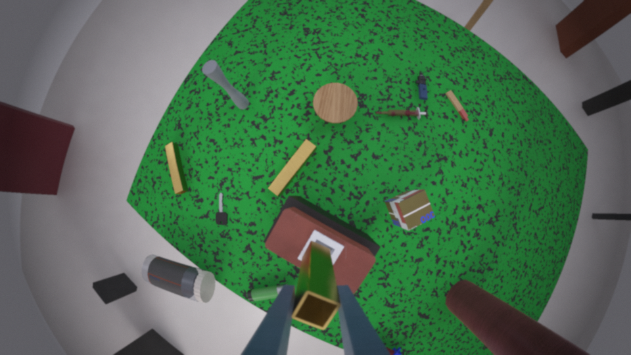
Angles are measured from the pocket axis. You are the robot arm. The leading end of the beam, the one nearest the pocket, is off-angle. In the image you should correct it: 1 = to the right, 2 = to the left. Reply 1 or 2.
1

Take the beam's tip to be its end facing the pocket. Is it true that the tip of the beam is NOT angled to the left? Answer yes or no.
no

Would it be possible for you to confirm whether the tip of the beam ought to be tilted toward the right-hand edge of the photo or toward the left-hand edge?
It ought to be tilted toward the right-hand edge.

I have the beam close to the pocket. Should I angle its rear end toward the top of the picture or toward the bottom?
Top

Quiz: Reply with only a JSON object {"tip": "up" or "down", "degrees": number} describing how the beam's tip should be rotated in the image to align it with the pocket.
{"tip": "down", "degrees": 5}

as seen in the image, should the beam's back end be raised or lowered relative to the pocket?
it should be raised.

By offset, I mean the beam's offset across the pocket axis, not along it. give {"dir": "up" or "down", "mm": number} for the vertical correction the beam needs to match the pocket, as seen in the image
{"dir": "down", "mm": 3.1}

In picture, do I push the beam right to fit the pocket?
Yes

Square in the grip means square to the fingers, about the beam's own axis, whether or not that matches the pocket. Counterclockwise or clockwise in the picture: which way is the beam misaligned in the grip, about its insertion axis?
clockwise

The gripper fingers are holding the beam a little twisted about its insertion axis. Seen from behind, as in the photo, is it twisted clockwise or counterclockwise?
Clockwise

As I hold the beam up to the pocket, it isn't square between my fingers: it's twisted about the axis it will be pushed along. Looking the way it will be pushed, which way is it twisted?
Clockwise
